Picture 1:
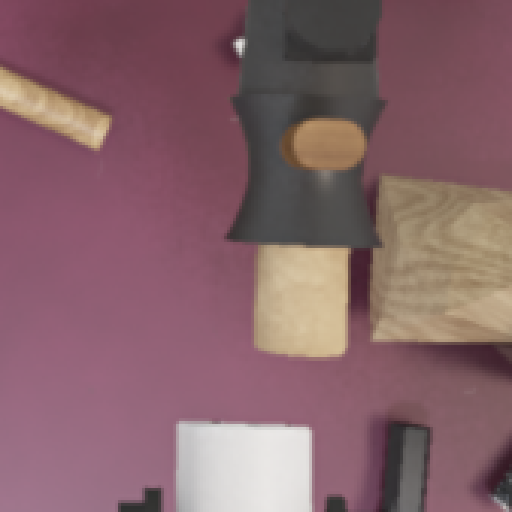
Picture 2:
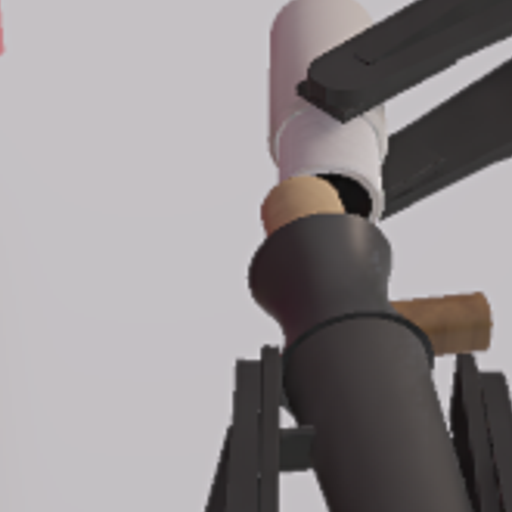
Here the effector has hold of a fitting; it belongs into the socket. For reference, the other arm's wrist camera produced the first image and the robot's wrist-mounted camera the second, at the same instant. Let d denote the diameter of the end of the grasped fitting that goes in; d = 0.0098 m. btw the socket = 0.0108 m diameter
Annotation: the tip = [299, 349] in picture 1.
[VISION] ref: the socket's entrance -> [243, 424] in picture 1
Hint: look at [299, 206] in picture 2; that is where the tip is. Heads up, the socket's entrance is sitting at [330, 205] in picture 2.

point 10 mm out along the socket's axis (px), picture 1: [243, 327]
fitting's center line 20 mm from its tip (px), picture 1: [305, 166]
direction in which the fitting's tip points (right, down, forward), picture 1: [-0.04, 1.00, -0.02]
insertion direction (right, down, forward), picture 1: [-0.04, 0.97, -0.22]
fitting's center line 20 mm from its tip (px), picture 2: [337, 322]
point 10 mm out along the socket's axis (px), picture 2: [332, 258]
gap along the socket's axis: 8.1 mm
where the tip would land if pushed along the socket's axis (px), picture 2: [298, 165]
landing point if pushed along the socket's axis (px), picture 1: [300, 426]

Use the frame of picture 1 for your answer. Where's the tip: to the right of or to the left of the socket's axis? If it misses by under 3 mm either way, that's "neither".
right

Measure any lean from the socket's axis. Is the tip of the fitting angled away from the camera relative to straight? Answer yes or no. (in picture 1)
yes

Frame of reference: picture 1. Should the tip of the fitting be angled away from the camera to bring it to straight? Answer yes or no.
no

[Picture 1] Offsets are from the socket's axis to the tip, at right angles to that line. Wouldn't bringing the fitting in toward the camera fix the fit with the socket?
Yes

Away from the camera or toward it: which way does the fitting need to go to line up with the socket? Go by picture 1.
toward

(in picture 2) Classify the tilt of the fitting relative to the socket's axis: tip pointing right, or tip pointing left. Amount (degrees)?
12° left

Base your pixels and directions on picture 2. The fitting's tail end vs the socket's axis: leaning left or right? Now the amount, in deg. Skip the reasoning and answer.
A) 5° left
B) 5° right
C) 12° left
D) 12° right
D
